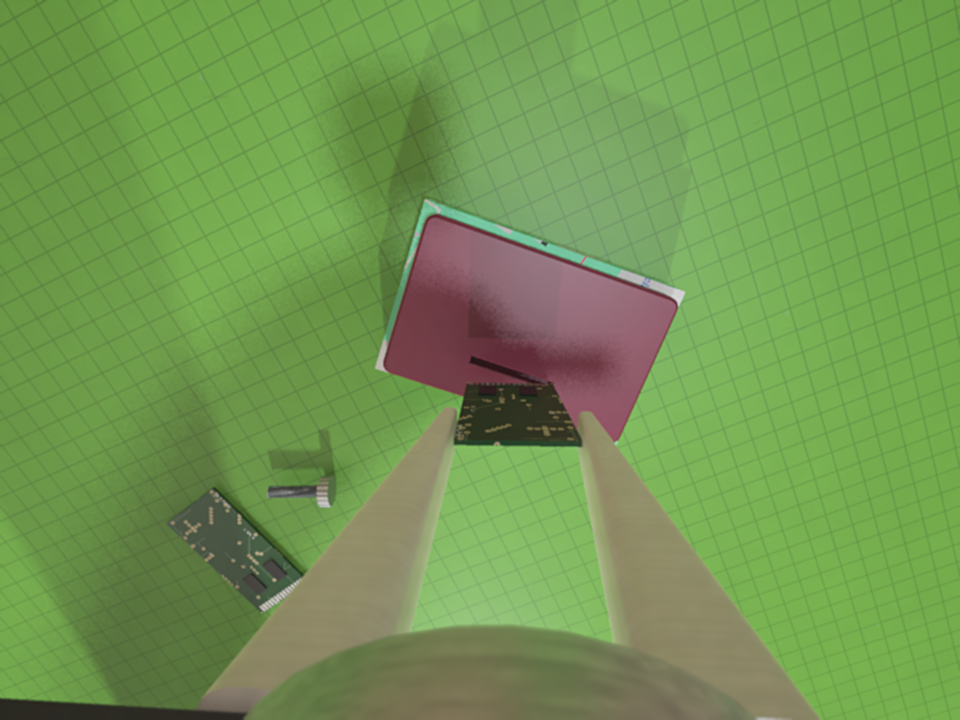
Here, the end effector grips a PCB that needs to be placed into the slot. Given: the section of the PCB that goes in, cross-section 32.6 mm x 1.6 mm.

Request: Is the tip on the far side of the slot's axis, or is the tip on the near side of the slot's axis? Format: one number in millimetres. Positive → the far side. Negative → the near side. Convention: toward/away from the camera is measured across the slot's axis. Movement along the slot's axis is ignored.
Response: 2
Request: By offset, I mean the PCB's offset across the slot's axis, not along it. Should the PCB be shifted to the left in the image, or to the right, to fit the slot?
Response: It should be shifted to the right.
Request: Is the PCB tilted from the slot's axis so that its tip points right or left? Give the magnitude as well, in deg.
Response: Left, 1°
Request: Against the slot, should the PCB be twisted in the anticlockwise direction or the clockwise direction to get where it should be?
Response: clockwise
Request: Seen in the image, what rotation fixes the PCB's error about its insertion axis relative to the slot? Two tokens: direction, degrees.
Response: clockwise 18
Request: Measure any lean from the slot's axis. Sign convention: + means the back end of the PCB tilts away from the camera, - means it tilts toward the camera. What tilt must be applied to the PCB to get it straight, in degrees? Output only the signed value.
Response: +7
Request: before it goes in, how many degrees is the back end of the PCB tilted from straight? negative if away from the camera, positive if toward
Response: +7°
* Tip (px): (509, 384)
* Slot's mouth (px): (511, 372)
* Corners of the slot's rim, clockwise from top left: (471, 355), (553, 382), (550, 389), (469, 362)
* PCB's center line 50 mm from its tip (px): (515, 423)
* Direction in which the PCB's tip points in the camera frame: [0.00, -0.17, 0.99]
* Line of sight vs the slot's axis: 18°
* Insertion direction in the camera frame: [0.00, -0.28, 0.96]
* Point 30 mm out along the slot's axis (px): (514, 400)
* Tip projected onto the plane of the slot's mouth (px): (509, 378)
